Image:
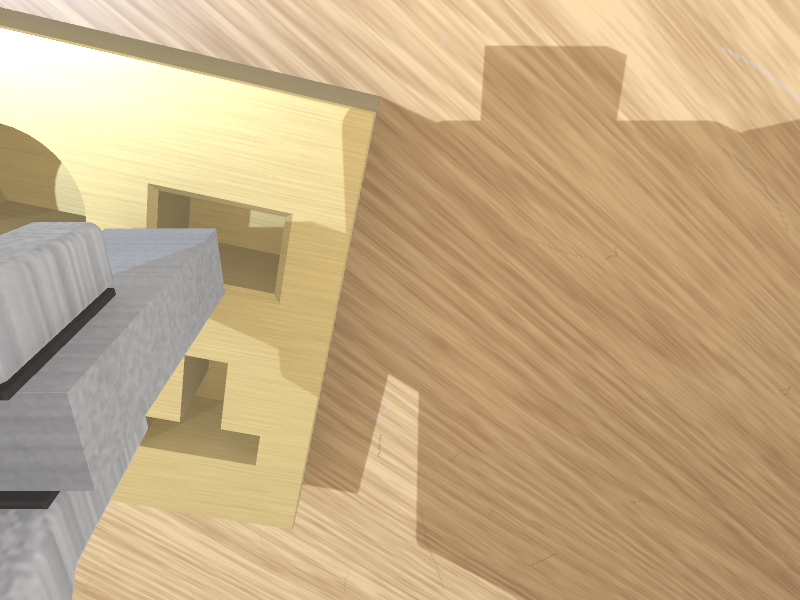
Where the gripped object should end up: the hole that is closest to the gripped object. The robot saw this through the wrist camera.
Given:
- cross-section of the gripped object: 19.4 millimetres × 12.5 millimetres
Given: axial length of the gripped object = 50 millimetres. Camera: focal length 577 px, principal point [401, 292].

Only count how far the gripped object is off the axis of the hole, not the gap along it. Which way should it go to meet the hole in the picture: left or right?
Right
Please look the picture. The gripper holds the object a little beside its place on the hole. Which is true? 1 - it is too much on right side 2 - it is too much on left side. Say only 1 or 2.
2
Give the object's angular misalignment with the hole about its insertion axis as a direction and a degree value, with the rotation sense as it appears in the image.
anticlockwise 13 deg
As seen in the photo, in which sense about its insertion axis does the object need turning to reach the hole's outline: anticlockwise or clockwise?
clockwise
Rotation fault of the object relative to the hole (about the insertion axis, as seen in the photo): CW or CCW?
CCW
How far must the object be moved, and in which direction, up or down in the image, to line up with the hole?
1.1 mm up
